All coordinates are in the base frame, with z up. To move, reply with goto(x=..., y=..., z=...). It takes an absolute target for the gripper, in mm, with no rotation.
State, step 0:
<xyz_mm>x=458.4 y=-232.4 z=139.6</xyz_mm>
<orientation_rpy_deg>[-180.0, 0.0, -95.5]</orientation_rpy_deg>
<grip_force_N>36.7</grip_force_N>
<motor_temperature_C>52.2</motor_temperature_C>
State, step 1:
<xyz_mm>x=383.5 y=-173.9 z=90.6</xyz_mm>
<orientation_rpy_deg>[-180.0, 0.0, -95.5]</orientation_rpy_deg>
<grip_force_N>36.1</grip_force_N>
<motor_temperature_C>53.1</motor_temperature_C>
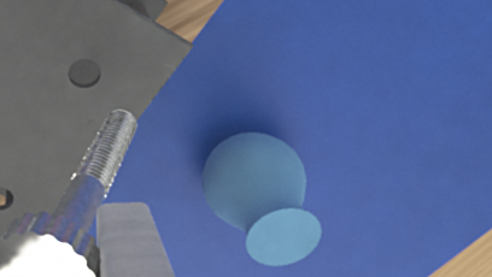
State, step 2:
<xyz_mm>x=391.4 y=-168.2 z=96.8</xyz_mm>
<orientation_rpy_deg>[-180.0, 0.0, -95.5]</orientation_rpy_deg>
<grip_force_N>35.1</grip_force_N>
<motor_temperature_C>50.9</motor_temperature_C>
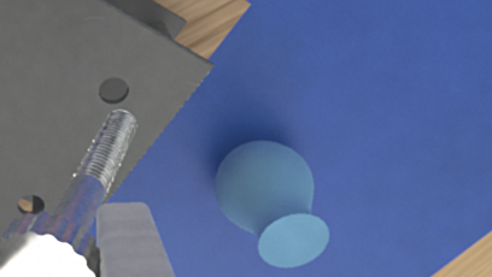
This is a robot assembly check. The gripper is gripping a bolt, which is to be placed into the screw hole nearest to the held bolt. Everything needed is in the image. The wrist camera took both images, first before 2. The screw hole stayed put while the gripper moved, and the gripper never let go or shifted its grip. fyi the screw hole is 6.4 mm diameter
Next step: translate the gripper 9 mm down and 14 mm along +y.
goto(x=391.4, y=-154.2, z=87.8)
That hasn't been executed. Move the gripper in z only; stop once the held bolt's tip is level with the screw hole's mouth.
goto(x=391.4, y=-168.2, z=82.8)
